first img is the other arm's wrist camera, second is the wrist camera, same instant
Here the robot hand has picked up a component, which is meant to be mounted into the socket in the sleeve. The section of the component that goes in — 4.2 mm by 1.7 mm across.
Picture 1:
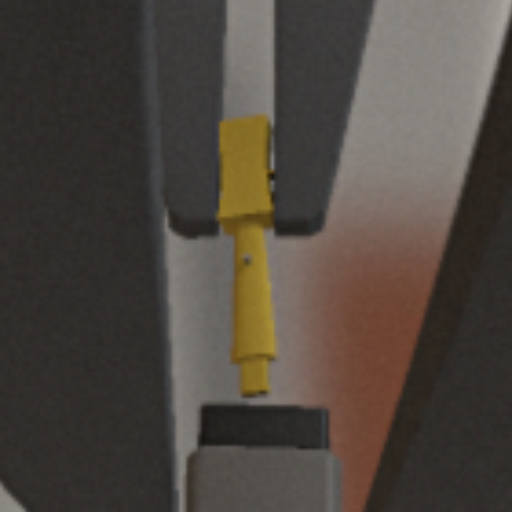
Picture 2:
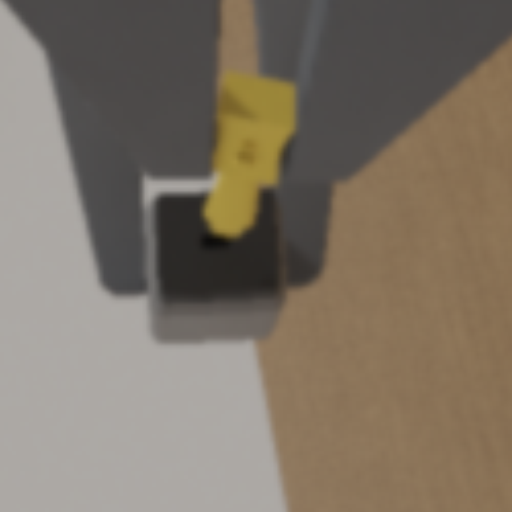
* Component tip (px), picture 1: (255,394)
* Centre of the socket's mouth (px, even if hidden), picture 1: (262,428)
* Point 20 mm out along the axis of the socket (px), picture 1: (263,306)
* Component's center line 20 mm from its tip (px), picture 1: (250,273)
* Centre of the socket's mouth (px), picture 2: (216,240)
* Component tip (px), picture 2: (225,228)
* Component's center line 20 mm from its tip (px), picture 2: (238,182)
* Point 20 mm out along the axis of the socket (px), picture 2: (221,202)
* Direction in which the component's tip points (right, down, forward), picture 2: [0.00, 0.28, 0.96]
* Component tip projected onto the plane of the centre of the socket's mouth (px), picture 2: (224,237)
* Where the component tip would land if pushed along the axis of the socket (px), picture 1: (254,427)
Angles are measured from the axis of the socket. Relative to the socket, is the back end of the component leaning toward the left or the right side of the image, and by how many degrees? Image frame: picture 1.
Toward the left side, 2 degrees
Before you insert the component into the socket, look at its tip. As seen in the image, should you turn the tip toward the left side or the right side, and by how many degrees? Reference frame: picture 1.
The left side, 2 degrees
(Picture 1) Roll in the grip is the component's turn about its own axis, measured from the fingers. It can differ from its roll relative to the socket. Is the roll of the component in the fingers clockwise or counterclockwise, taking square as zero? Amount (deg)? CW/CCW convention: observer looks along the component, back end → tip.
Can't tell exactly from this view: somewhere between 28 degrees clockwise and 6 degrees counterclockwise. A closer look or another angle would help.
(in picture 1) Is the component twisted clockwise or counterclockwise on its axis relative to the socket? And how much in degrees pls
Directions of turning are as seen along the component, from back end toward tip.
Unclear from this view: probably between 26 degrees clockwise and 8 degrees counterclockwise. I'd look again from closer, or from another side.
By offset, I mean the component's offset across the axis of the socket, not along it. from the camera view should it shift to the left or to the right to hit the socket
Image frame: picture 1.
to the right
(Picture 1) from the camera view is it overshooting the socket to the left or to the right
to the left
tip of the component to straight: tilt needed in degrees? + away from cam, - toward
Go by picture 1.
-2°
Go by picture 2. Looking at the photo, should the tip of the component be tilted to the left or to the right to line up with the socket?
To the right.
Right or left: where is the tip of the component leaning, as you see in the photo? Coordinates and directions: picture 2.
left
